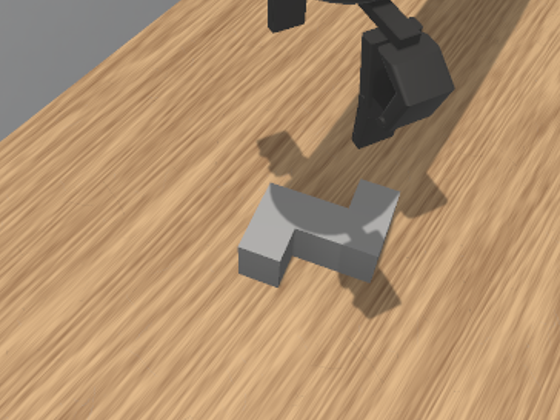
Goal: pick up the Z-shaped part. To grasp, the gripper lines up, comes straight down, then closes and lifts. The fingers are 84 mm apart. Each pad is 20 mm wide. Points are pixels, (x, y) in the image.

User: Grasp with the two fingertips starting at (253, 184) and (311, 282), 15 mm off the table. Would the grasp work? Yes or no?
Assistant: Yes
